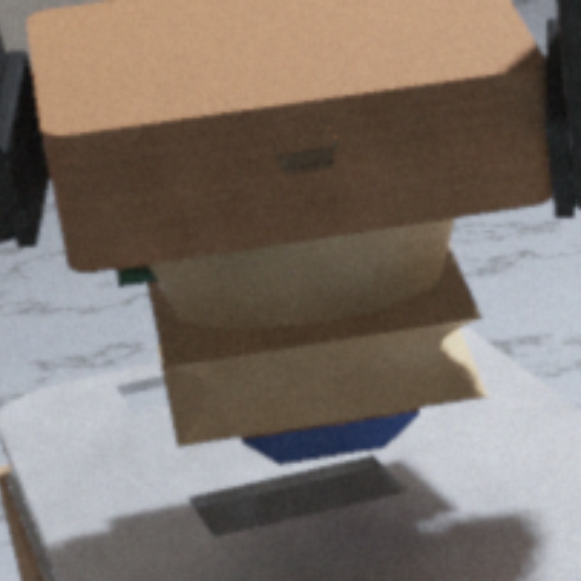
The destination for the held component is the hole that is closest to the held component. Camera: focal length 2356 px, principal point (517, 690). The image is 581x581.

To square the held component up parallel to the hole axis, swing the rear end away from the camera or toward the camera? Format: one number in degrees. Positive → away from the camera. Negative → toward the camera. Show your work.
If it were straight, the held component would be seen about 74° from end-on
It's seen about 60° from end-on
Its rear end leans 74 - 60 = 14° toward the camera, so its leading end points away from the camera
Answer: 14
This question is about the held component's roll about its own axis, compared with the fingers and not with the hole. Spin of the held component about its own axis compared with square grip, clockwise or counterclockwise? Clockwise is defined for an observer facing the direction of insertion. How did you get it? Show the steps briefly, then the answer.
Across its leading end, its midline runs from (274, 447) to (378, 430)
Square in the fingers, that would run from (274, 440) to (379, 436)
So it's rolled about 15° counterclockwise
Answer: Counterclockwise
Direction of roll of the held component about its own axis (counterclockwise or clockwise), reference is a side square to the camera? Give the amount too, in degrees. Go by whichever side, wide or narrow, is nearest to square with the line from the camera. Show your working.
Across its leading end, its midline runs from (274, 447) to (378, 430)
Square to the camera, that would run from (274, 444) to (379, 432)
So it's rolled about 5° counterclockwise
Answer: Counterclockwise, 5°
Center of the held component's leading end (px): (326, 438)
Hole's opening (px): (296, 494)
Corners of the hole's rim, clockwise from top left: (187, 497), (372, 454), (409, 491), (213, 537)
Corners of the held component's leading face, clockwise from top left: (269, 428), (372, 412), (385, 448), (279, 465)
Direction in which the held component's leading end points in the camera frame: [0.06, 0.80, 0.59]
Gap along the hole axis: 6.8 mm
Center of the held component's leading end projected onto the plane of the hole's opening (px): (336, 488)
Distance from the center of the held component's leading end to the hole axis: 5.2 mm
